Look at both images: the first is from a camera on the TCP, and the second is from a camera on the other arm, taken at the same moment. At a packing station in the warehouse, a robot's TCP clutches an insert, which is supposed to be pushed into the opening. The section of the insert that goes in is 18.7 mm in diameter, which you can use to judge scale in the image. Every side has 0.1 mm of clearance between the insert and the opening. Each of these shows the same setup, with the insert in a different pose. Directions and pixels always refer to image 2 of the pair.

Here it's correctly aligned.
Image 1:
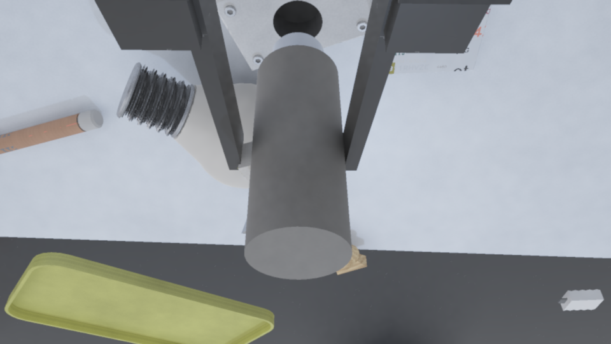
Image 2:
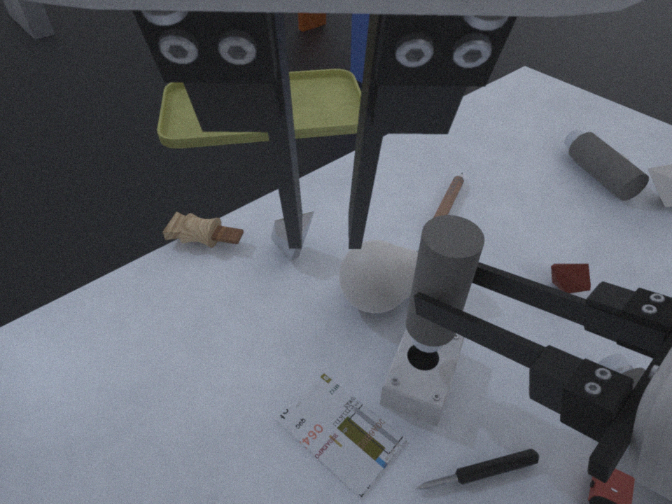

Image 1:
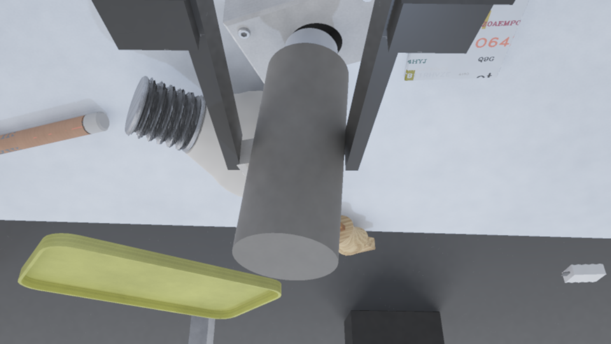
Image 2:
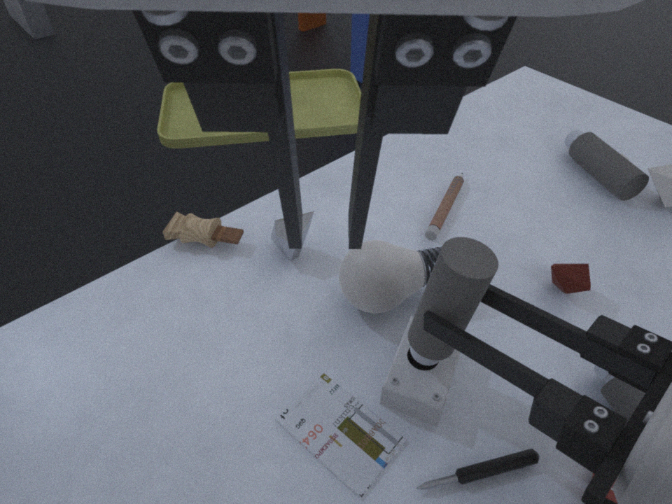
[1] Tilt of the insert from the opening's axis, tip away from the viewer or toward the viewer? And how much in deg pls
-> 3° toward
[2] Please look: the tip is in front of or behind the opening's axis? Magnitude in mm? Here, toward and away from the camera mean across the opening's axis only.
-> 2 mm behind
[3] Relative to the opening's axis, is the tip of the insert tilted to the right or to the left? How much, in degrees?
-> 6° left
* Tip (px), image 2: (425, 352)

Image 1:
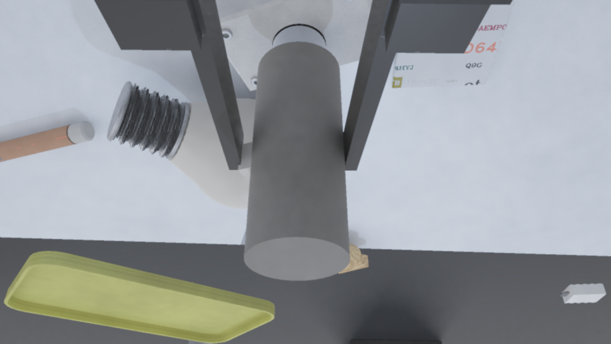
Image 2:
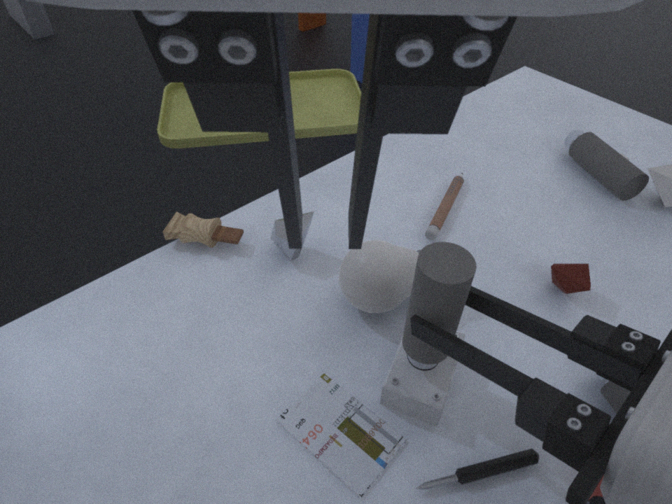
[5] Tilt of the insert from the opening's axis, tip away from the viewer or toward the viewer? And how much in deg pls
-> 0°
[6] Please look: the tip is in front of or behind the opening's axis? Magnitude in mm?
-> 0 mm
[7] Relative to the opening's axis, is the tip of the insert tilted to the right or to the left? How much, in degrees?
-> 0°
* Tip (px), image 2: (423, 356)
